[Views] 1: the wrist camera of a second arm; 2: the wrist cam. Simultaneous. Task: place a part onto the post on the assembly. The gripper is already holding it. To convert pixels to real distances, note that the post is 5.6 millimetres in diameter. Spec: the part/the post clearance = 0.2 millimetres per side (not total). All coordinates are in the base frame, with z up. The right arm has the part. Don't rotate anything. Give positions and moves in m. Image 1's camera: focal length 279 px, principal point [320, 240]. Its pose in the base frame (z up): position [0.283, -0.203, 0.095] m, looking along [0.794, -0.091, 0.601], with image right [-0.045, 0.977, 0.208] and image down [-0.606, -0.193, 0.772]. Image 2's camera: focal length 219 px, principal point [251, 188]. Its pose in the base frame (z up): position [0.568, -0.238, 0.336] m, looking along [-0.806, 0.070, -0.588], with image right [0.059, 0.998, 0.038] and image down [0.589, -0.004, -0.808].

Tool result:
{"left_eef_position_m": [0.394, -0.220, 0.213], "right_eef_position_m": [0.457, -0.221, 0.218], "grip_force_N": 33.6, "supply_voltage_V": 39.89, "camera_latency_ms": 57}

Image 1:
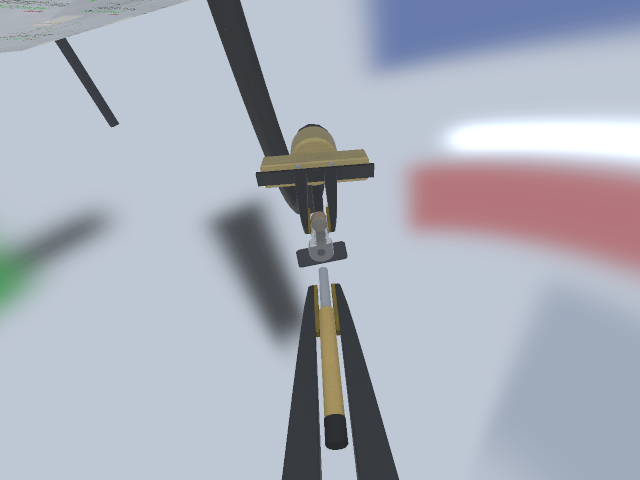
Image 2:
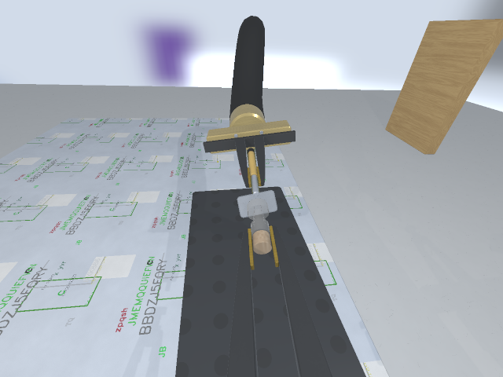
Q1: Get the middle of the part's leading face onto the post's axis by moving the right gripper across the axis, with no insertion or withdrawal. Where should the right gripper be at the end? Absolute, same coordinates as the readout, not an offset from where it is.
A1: [0.457, -0.220, 0.213]
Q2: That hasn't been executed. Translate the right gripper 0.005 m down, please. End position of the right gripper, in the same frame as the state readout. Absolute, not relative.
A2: [0.457, -0.221, 0.213]
